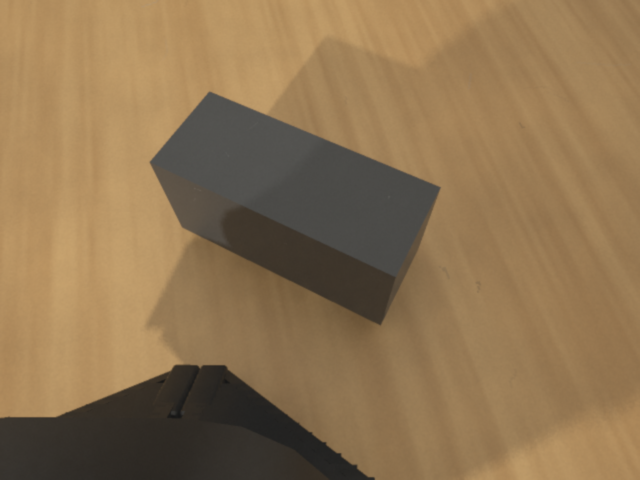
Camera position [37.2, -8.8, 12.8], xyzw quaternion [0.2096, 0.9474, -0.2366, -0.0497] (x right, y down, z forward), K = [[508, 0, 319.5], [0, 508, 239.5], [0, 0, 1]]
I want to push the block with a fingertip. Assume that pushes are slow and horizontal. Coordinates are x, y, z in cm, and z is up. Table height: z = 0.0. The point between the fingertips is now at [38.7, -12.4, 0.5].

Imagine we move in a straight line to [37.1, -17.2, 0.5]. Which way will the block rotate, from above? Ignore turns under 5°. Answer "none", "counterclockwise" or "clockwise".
clockwise

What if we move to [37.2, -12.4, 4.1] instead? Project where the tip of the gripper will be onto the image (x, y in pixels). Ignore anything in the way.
[240, 300]
